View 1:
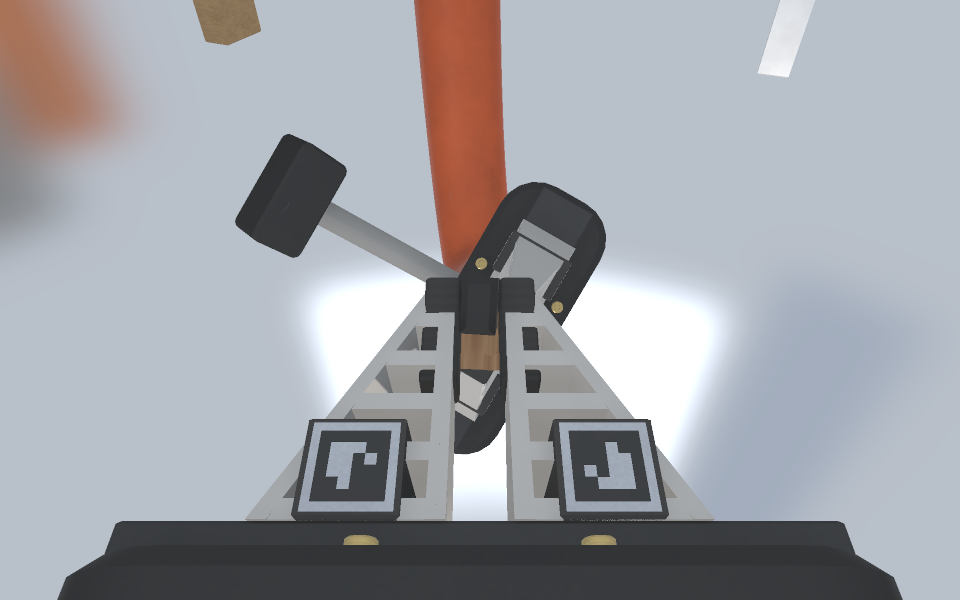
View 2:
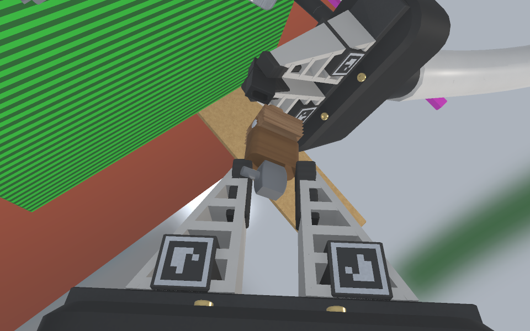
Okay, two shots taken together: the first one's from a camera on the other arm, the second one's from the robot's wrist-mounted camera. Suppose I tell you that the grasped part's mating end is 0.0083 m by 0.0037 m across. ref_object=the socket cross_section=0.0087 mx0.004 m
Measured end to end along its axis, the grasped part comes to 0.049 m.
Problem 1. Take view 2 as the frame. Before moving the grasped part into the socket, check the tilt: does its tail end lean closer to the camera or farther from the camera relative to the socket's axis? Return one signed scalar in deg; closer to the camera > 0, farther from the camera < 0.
0
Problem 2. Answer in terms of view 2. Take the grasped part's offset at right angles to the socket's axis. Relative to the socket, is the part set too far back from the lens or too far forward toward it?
Too far back from the lens, 6 mm.
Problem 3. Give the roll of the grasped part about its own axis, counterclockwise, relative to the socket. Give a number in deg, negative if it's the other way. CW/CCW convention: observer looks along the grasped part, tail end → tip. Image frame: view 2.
-1
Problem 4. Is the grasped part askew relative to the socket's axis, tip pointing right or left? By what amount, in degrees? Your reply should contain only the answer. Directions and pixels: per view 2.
1 deg right
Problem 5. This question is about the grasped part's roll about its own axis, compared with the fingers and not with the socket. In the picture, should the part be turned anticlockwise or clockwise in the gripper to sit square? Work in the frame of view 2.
anticlockwise
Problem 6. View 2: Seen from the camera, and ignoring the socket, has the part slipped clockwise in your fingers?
Yes
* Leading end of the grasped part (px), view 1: [490, 339]
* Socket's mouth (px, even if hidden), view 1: [483, 301]
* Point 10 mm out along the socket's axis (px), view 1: [484, 300]
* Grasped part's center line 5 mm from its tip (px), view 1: [491, 337]
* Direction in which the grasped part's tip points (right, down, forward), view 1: [-0.05, 0.05, -1.00]
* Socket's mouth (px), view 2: [259, 95]
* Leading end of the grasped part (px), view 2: [275, 109]
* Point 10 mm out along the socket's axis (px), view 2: [258, 109]
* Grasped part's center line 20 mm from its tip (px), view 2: [273, 138]
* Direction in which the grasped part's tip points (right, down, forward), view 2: [0.07, -0.78, 0.63]
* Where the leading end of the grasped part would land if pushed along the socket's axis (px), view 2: [275, 106]
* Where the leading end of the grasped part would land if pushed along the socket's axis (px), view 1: [490, 340]
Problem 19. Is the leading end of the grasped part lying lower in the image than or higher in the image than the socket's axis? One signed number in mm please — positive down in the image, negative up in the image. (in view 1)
10
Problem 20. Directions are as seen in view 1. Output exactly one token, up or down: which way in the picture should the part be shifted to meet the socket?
up
